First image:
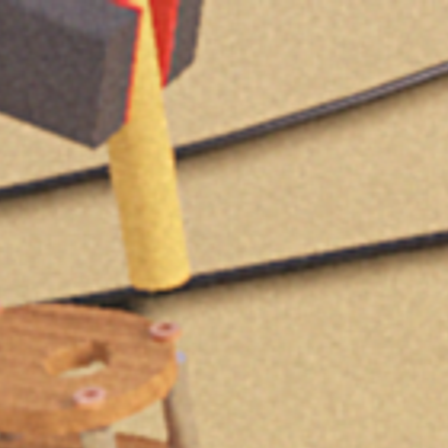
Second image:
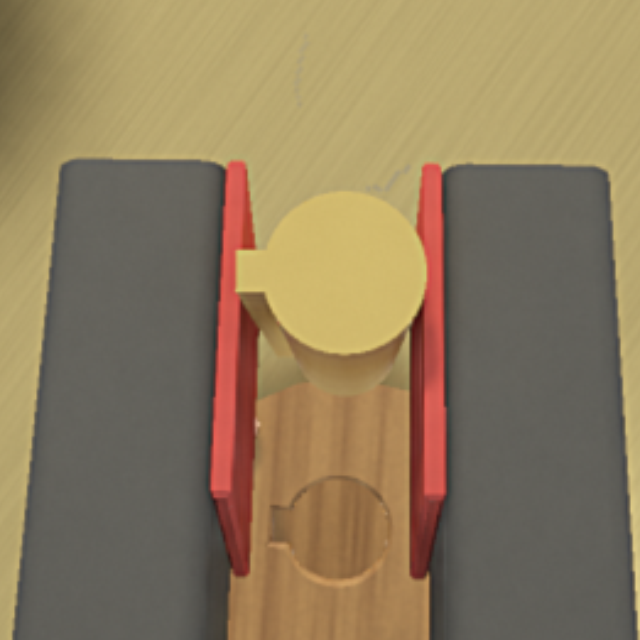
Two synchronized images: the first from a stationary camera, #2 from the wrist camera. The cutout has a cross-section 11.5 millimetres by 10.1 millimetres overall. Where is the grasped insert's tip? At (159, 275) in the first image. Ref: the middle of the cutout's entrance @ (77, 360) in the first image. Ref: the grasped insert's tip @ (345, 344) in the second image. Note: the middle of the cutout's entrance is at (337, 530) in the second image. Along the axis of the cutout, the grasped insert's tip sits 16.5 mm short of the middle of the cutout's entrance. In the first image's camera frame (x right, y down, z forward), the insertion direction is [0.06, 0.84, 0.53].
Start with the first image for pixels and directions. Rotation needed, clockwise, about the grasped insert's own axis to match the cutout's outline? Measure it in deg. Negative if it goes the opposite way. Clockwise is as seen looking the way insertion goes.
+3
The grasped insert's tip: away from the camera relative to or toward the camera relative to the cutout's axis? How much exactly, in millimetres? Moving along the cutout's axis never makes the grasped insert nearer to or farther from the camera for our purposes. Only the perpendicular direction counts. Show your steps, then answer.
Leading end at (159, 275), cutout at (77, 360)
Gap along the axis ≈ 16.5 mm
Pushed straight in, it lands at (175, 372)
Its miss has a component of 26.6 px toward the camera
Scale that way ≈ 2.86 px/mm
Offset = 26.6 / 2.86 = 9.3 mm
Answer: toward, 9.3 mm
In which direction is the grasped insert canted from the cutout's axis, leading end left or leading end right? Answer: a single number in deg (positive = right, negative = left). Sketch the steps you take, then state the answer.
Leading end at (159, 275)
20 mm back along its center line: (139, 154)
If it were straight, that would be at (139, 154)
The difference has a component of 0.1 px left
At about 6.77 px/mm, that's 0.1 / 6.77 = 0.0 mm
Its back end leans asin(0.0 / 20) = 0° that way
Answer: 0
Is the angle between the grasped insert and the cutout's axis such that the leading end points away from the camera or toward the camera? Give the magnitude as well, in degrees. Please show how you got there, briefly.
If it were straight, the grasped insert would be seen about 65° from end-on
It's seen about 65° from end-on
Its back end leans 65 - 65 = 0°
Answer: 0 deg
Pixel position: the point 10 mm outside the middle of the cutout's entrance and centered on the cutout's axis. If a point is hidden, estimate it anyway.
(67, 302)
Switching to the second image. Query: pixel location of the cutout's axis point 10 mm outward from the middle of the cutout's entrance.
(337, 535)
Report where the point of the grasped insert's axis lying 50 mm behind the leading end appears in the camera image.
(344, 276)
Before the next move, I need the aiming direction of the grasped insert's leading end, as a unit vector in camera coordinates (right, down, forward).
[0.01, 0.13, 0.99]
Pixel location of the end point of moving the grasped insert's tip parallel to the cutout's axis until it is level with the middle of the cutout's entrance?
(345, 357)
